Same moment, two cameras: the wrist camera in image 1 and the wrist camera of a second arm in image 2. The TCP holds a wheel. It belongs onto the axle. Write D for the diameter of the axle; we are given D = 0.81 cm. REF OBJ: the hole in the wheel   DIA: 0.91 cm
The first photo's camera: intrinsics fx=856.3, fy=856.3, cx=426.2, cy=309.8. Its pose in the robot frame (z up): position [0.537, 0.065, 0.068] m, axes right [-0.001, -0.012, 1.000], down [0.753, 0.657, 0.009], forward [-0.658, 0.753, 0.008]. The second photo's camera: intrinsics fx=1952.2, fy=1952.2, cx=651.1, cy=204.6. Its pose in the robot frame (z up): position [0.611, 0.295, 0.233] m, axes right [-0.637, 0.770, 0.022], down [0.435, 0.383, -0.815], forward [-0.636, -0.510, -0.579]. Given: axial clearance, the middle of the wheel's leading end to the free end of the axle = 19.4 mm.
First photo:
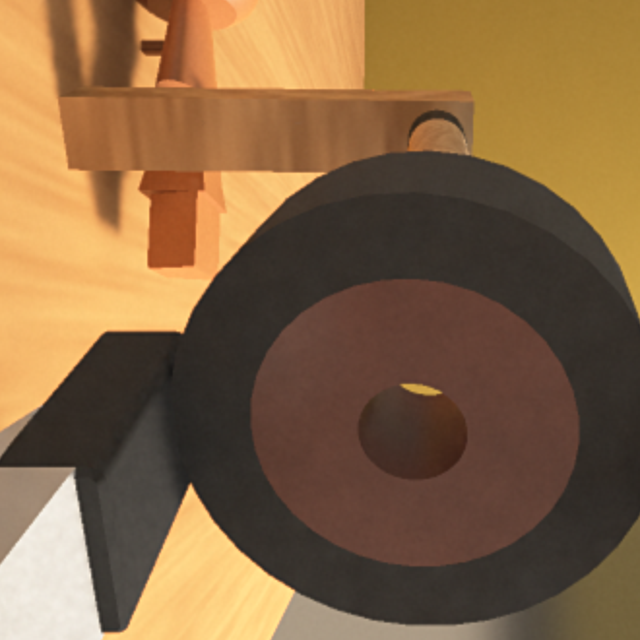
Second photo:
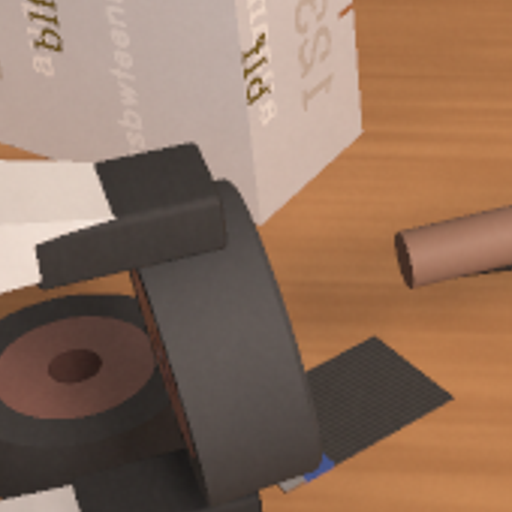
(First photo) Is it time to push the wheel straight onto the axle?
No. Swing the wheel's rear end 5° right, pivoting on its leading end. Move the wheel 2.3 mm right and 3.7 mm closer to the camera. Then slide it straight on.
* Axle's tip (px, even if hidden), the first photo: (445, 253)
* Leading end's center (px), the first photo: (427, 353)
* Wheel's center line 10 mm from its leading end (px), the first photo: (418, 402)
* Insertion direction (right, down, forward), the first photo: [0.00, -0.38, 0.92]
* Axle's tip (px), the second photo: (404, 260)
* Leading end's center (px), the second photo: (274, 322)
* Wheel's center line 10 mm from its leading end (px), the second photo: (200, 346)
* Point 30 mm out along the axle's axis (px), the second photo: (185, 312)
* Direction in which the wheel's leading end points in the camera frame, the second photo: [0.91, -0.29, 0.29]
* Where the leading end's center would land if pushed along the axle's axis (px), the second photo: (413, 288)
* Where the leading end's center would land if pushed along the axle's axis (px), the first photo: (426, 283)

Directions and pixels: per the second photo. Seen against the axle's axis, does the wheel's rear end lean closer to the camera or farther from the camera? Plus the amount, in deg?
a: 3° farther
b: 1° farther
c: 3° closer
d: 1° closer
a

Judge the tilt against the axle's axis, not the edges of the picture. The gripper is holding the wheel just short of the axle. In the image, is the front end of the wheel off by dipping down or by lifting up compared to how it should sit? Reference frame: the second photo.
up

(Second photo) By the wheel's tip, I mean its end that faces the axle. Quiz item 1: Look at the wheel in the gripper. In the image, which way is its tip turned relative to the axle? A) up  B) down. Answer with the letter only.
A
